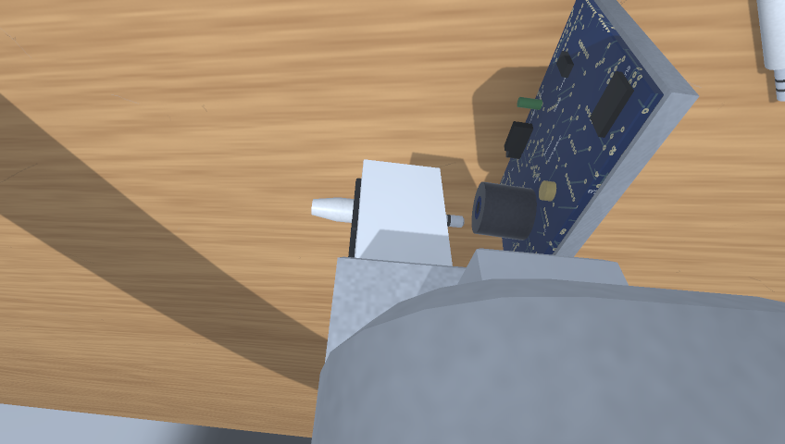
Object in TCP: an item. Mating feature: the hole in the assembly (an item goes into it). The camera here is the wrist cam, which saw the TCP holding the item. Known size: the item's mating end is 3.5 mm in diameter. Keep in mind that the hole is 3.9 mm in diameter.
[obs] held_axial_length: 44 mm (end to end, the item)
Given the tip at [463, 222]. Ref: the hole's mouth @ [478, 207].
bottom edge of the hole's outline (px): [477, 213]

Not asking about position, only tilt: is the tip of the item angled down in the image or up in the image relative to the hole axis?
up

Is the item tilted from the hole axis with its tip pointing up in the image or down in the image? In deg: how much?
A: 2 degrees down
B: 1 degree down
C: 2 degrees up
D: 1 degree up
C

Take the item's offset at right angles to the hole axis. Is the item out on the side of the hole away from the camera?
No

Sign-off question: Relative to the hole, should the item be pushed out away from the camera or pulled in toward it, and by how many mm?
Out away from the camera, 5 mm

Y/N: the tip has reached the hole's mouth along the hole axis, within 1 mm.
no
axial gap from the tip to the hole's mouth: 5 mm
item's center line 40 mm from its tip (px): [327, 208]

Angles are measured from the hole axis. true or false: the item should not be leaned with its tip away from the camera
true
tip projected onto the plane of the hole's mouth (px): [479, 224]
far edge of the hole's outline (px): [476, 207]

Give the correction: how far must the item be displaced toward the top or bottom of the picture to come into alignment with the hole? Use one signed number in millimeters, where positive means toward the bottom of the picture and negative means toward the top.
-5 mm

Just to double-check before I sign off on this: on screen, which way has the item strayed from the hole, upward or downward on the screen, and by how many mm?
Downward, 5 mm
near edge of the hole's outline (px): [479, 207]
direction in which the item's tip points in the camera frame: [0.99, 0.10, 0.11]
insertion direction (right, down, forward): [0.99, 0.14, -0.01]
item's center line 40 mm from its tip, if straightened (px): [330, 203]
